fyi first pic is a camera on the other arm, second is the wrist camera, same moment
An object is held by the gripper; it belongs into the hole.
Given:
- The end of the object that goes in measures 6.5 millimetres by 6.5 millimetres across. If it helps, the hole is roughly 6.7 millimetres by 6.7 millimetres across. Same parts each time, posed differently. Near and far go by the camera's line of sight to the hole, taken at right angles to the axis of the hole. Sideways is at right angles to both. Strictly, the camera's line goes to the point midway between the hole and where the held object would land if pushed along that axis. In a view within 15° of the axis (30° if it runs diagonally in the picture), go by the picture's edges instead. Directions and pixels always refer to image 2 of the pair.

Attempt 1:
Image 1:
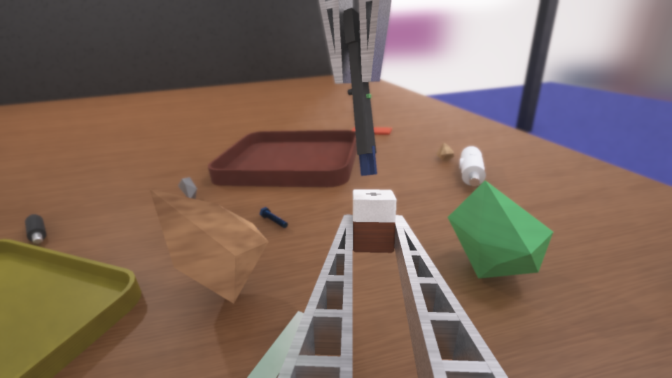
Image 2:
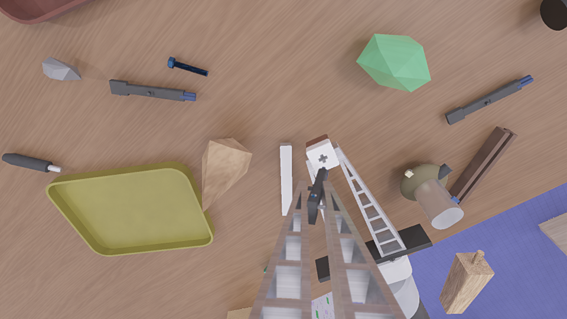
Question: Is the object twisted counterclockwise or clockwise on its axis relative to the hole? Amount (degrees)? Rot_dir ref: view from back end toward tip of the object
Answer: clockwise, 26.9 deg
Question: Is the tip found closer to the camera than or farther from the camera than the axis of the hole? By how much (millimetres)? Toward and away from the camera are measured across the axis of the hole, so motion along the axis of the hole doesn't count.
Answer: farther, 5 mm
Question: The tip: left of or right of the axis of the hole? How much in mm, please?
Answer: left, 1 mm

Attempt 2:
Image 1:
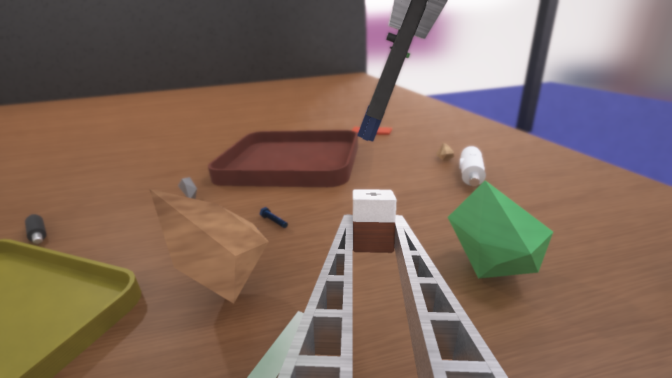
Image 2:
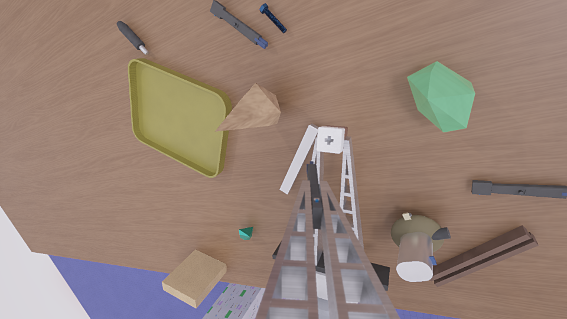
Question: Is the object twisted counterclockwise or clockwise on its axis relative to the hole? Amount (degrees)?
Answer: 0.0 deg
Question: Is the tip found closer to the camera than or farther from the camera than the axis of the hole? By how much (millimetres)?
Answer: farther, 12 mm
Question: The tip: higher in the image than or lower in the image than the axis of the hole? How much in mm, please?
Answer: lower, 9 mm
